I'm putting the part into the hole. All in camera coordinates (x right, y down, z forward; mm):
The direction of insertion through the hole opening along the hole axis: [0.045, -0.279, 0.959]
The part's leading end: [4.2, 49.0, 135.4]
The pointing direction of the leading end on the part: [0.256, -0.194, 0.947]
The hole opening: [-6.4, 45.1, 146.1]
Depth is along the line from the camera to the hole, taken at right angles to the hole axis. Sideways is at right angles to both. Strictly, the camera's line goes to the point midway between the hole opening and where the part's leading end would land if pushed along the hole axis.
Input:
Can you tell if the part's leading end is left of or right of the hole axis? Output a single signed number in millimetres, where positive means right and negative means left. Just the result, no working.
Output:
11.1

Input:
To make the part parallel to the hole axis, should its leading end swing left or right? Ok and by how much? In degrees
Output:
left, 12.6 deg

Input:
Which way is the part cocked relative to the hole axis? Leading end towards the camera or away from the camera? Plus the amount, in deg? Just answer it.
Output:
away, 3.6 deg
